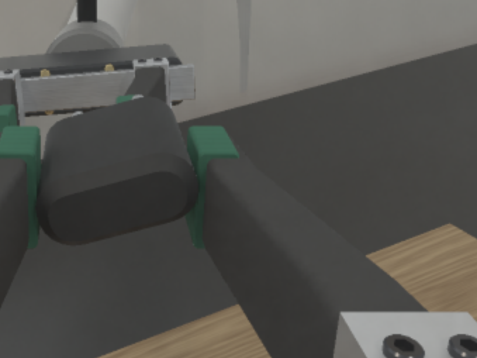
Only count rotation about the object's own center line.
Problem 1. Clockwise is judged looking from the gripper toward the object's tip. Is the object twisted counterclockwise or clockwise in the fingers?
counterclockwise

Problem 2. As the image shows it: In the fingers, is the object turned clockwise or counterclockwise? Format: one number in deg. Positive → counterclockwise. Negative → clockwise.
16.6
